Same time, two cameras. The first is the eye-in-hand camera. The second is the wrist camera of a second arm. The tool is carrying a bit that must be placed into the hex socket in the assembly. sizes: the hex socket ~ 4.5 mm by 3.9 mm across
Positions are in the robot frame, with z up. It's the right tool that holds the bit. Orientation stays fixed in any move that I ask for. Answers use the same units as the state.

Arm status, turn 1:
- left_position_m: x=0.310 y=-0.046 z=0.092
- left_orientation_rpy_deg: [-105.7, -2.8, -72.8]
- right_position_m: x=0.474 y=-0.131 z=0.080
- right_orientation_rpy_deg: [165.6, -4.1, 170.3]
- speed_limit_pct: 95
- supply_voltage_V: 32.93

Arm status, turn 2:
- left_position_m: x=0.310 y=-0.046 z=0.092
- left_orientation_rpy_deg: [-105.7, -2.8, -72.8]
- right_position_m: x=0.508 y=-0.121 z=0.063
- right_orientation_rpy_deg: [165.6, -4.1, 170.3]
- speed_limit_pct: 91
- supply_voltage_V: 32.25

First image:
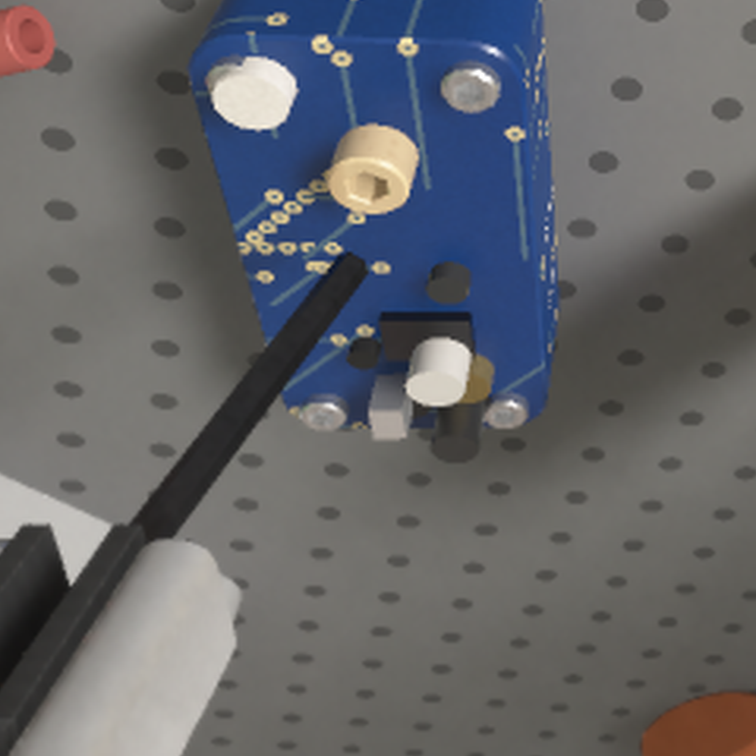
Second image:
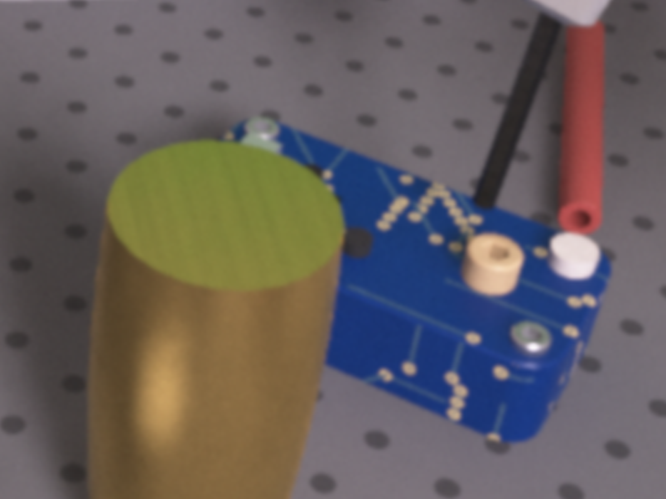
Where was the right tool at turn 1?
x=0.474 y=-0.131 z=0.080
